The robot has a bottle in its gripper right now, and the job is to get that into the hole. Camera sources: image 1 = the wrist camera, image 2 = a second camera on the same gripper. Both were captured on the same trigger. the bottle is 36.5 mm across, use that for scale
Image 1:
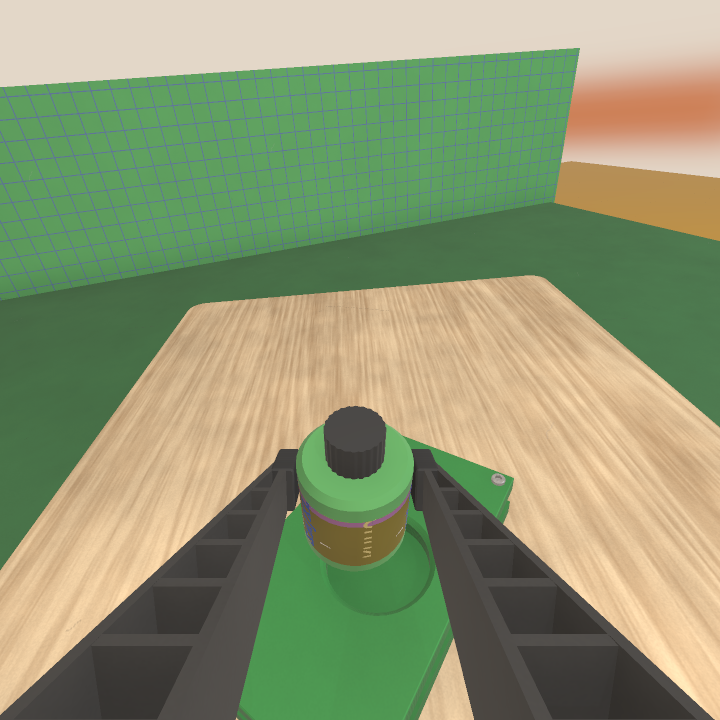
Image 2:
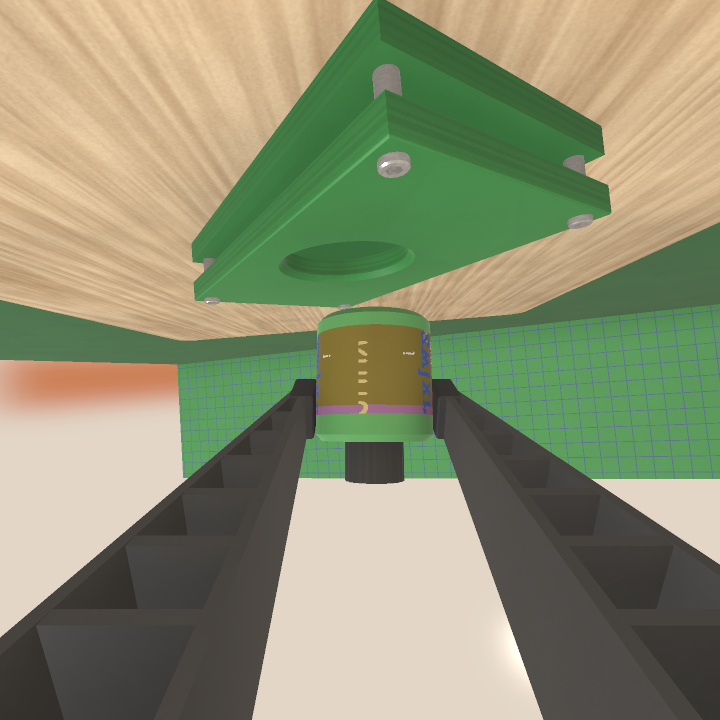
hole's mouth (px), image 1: x=377, y=555
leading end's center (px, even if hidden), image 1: x=354, y=523
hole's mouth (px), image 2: x=347, y=264
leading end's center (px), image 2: x=373, y=320
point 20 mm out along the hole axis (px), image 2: x=351, y=325
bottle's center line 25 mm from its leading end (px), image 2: x=373, y=397
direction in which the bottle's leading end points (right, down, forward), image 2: [0.00, -0.99, 0.16]
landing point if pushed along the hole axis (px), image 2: x=368, y=263
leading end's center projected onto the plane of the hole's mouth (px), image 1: x=358, y=554
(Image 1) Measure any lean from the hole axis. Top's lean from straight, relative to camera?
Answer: 6° toward the camera.
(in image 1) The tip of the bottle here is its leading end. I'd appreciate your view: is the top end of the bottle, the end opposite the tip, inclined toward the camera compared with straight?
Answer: Yes
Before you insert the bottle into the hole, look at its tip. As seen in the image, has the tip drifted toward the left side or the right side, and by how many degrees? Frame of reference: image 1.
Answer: The left side, 4 degrees
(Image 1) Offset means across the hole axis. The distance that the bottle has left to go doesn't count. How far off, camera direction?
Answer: 1.2 mm too far from the camera.
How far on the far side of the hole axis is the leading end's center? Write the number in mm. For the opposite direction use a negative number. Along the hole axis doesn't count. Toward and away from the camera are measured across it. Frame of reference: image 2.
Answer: 0.9
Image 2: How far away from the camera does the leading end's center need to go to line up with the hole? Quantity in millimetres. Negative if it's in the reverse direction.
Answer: -0.9
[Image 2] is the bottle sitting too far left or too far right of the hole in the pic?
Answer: too far right
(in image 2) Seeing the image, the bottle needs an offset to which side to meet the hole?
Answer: The left
